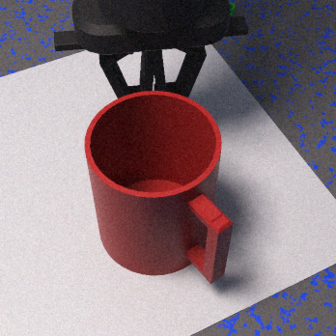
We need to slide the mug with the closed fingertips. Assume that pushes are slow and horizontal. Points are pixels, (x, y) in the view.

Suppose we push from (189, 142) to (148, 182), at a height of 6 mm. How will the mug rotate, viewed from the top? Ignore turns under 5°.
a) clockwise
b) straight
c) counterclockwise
c
